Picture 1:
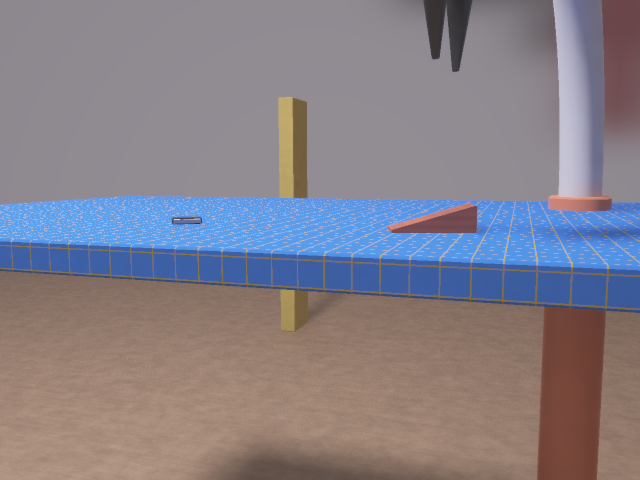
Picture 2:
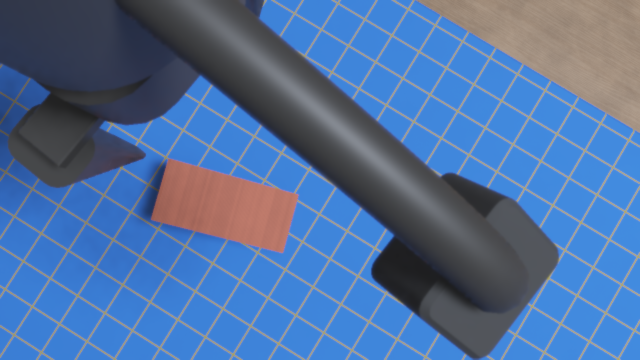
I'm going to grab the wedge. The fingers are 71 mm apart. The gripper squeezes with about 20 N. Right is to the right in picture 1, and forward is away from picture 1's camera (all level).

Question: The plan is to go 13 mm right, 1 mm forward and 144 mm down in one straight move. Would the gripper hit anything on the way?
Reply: Yes
